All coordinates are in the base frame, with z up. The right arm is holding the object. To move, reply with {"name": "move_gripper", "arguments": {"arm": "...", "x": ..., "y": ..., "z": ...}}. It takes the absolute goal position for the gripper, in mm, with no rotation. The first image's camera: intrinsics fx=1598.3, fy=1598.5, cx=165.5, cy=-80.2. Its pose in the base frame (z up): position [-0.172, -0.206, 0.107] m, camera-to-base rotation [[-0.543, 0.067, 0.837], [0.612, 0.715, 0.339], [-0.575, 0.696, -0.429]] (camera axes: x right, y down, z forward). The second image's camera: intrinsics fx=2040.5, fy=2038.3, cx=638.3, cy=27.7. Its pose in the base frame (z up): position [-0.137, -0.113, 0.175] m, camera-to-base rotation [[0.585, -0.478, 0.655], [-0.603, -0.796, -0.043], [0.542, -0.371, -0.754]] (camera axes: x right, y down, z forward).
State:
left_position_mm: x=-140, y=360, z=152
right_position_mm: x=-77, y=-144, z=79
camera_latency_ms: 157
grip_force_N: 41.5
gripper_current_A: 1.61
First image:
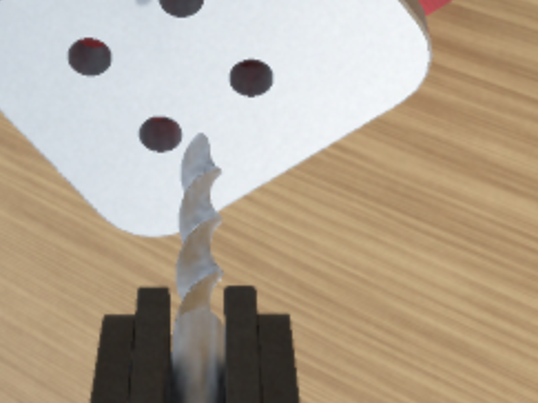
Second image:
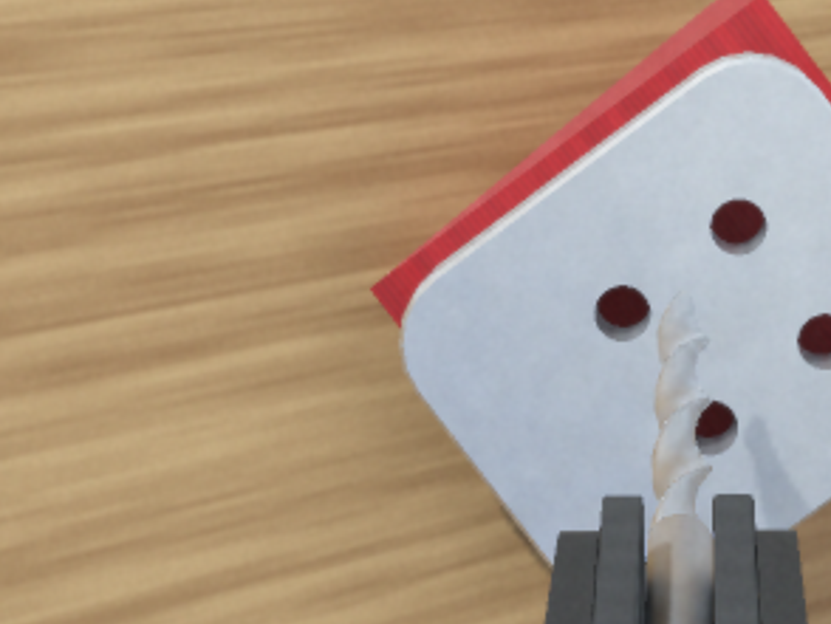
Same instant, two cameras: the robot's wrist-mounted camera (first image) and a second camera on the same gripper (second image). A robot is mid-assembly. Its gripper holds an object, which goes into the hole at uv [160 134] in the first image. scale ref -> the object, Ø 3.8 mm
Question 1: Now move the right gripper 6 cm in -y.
{"name": "move_gripper", "arguments": {"arm": "right", "x": -77, "y": -204, "z": 79}}
